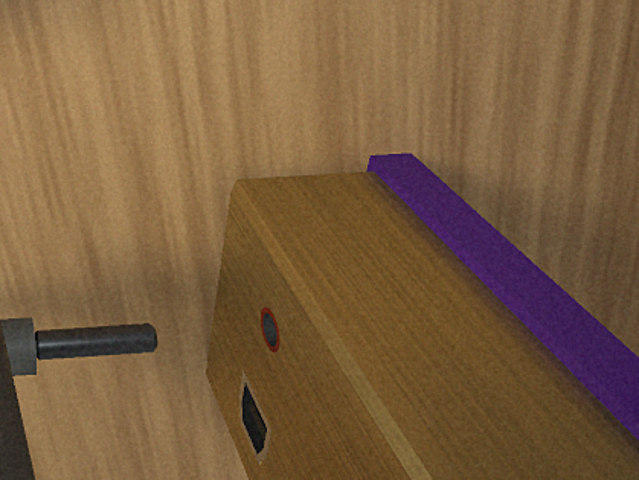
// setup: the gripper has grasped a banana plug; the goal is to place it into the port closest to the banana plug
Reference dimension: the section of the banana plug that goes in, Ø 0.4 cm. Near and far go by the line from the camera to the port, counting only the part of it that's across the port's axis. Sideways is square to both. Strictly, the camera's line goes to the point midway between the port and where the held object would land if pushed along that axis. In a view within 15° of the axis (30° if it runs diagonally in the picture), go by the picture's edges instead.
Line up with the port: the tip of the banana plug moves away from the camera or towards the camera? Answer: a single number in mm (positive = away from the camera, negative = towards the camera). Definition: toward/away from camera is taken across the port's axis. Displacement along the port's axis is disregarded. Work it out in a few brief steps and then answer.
Tip at (154, 337), port at (270, 329)
Gap along the axis ≈ 17.3 mm
Pushed straight in, it lands at (269, 329)
Its miss has a component of 0.2 px away from the camera
Scale that way ≈ 2.62 px/mm
Offset = 0.2 / 2.62 = 0.1 mm
=> -0.1
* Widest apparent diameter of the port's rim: 35 px
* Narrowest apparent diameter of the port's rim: 12 px
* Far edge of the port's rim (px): (264, 329)
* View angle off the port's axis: 68 degrees
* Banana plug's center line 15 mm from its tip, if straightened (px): (54, 344)
